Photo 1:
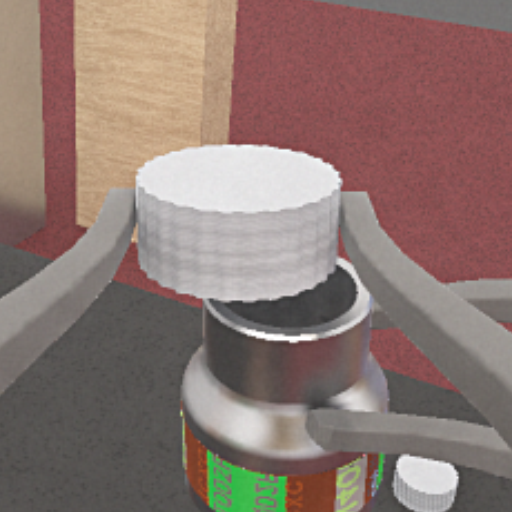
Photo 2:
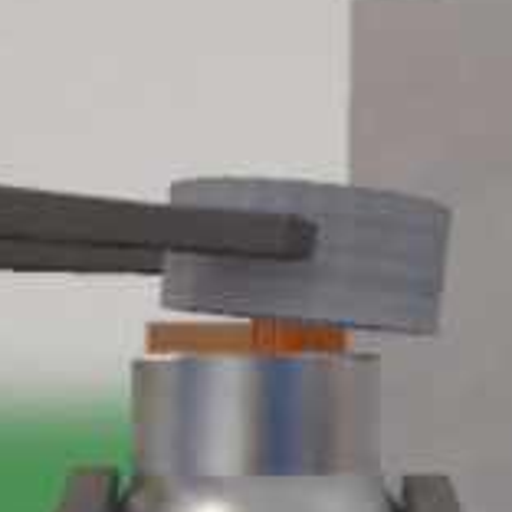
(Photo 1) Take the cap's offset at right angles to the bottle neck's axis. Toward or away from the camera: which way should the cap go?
Toward the camera
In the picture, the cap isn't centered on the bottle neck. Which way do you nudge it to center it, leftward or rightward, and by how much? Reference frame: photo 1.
Rightward, 9 mm
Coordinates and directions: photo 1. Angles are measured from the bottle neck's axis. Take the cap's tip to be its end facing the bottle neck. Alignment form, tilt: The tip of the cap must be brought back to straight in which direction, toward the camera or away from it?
The tip must be brought back 6.2° away from the camera.
